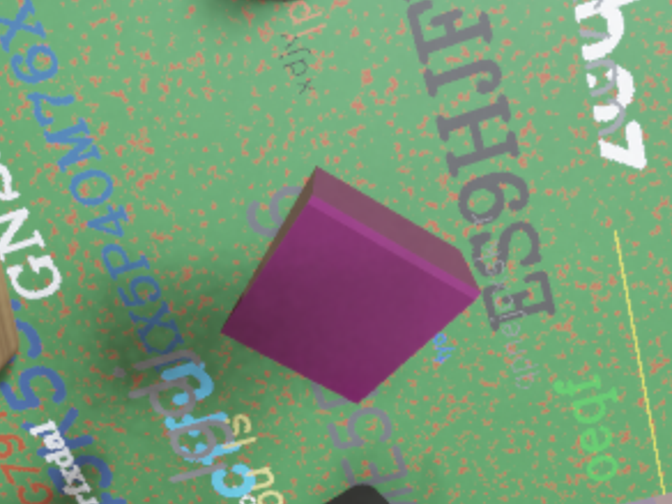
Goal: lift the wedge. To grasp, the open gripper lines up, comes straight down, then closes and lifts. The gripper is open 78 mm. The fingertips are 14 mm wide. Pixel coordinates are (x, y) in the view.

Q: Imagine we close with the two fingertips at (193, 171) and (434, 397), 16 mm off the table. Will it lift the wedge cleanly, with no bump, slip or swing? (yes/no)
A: yes
